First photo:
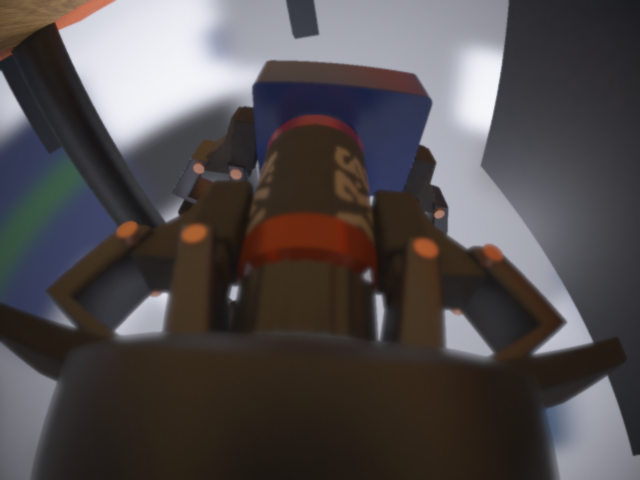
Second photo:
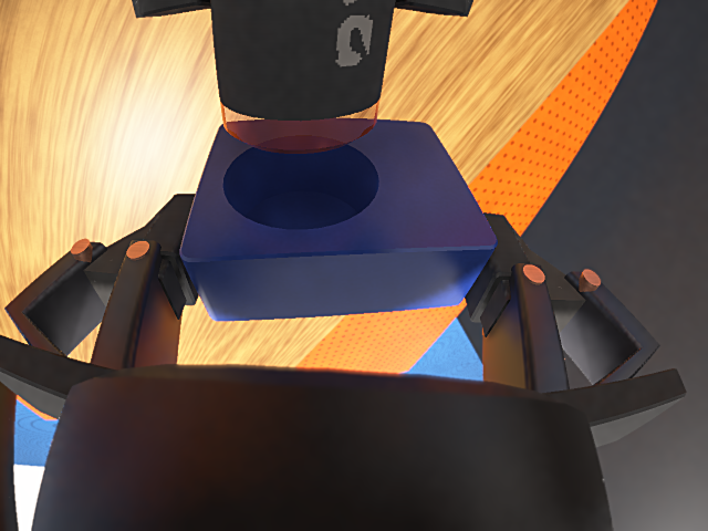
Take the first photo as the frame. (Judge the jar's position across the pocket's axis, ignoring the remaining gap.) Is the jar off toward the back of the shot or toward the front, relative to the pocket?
Toward the front
